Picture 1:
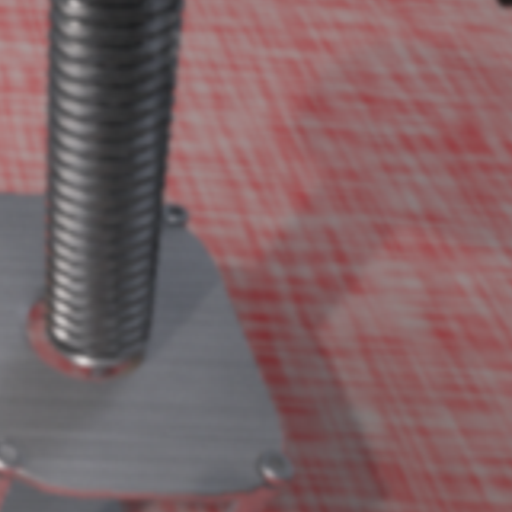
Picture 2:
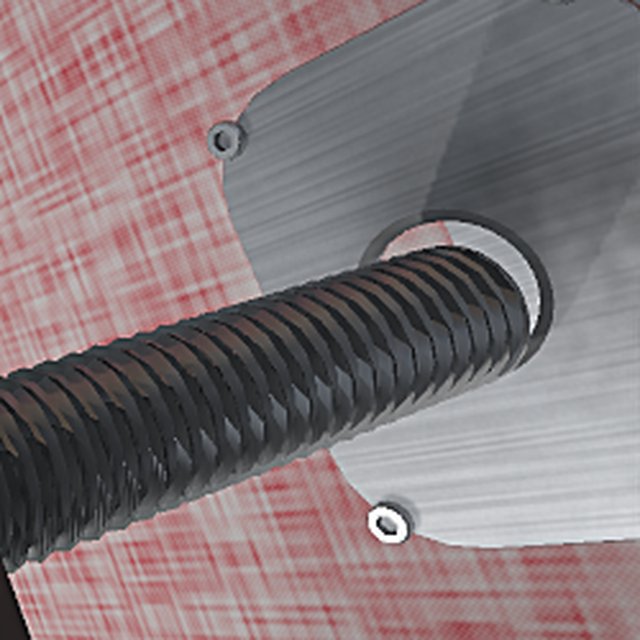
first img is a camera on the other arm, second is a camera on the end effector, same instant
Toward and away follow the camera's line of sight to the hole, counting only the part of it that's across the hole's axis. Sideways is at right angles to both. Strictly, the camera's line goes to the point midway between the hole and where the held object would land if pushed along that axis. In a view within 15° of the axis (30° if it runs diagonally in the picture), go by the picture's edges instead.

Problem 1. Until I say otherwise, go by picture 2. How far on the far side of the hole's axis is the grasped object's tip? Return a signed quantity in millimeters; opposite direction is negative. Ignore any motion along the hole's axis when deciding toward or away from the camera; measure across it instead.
-0.9
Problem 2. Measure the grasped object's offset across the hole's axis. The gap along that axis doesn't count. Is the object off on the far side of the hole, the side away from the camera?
No
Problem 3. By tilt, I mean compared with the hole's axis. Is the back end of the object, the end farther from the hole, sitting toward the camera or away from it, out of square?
Away from it
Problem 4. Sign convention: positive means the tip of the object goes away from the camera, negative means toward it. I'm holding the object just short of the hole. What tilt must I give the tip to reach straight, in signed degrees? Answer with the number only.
12
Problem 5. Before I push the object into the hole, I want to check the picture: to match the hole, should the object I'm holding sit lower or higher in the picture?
higher
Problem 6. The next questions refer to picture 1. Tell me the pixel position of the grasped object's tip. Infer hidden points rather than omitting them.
(96, 331)
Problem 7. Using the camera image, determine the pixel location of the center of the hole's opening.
(82, 330)
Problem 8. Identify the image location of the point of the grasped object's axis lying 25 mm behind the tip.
(102, 232)
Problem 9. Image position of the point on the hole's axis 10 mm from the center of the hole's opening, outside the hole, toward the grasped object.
(97, 295)
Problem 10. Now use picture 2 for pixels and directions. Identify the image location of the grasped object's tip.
(458, 313)
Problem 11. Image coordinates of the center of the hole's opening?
(446, 297)
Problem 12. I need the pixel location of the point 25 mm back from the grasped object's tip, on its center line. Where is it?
(328, 358)
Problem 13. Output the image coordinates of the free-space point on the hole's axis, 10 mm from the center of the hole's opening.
(416, 314)
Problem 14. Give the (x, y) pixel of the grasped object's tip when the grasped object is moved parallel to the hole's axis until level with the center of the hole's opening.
(465, 309)
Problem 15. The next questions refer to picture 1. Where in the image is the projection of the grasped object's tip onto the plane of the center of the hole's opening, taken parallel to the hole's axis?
(92, 339)
